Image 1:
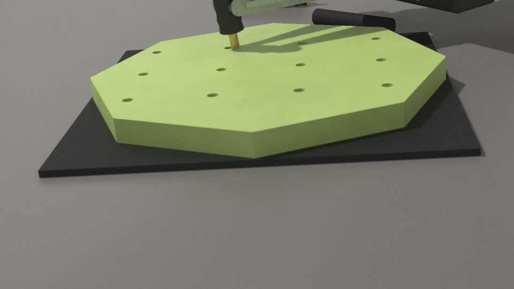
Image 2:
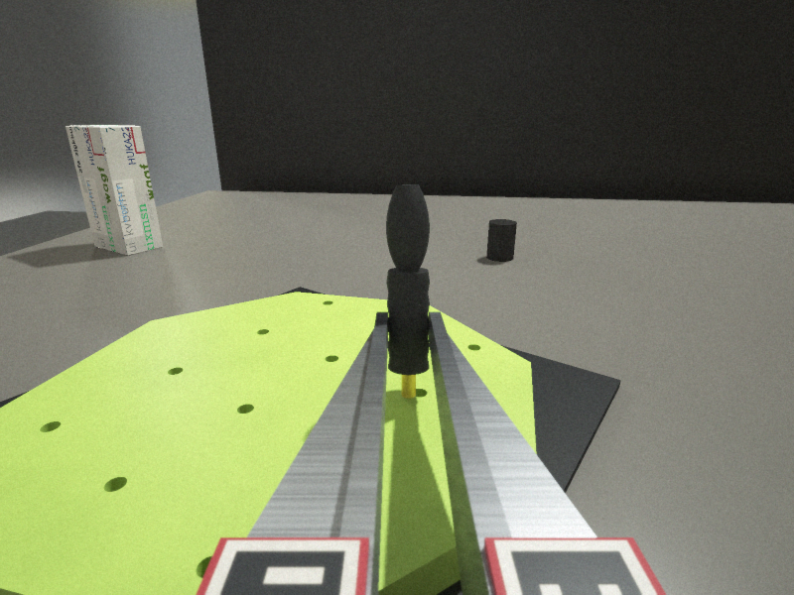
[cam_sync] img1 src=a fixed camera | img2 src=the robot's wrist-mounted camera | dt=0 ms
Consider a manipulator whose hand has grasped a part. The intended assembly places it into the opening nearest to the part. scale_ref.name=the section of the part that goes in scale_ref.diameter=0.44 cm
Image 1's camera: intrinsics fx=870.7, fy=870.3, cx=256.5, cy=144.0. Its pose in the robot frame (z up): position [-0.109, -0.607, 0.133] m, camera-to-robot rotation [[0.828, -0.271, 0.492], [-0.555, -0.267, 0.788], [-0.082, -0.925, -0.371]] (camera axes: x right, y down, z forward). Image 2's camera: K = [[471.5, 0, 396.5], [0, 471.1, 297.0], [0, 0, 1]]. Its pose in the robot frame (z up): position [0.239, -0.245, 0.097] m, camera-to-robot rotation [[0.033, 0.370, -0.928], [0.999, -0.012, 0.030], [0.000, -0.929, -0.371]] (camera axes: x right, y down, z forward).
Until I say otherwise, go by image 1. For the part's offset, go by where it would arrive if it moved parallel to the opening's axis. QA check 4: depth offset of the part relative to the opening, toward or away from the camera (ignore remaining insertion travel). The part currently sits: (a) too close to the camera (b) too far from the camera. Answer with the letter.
a

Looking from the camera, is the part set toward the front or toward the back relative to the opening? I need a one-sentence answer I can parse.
It is set toward the front.

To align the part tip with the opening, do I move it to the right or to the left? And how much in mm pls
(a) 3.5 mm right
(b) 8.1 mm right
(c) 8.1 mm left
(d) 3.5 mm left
d

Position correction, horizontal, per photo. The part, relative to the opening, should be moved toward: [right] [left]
Left

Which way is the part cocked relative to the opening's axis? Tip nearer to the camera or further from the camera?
Further

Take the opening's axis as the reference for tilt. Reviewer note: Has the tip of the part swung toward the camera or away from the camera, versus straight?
The tip has swung 4° away from the camera.

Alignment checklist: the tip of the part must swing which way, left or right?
left

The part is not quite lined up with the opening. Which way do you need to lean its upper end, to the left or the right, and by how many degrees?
To the right, 7°
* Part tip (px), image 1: (235, 47)
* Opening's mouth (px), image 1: (228, 47)
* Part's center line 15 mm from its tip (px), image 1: (229, 19)
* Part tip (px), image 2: (408, 395)
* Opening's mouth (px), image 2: (419, 392)
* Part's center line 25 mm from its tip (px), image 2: (408, 318)
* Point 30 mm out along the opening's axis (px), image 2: (421, 305)
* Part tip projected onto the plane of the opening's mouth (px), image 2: (408, 396)
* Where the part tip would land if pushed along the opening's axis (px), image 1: (235, 48)

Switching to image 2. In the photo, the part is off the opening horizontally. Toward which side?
The left side

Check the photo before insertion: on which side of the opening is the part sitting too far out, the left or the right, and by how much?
The left, 3.4 mm
